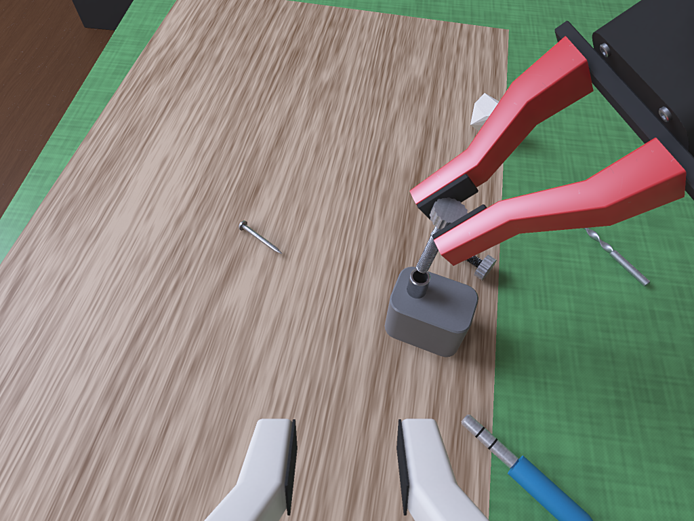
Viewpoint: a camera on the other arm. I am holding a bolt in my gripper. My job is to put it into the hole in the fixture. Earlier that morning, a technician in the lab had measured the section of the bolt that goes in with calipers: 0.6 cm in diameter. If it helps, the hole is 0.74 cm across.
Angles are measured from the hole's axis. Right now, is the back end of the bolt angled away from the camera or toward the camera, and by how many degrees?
Away from the camera, 7 degrees

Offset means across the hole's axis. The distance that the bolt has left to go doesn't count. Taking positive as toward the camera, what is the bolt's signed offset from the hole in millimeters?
+0.9 mm

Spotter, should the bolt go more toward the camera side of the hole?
No

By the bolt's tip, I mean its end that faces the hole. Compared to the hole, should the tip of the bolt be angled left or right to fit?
Right.
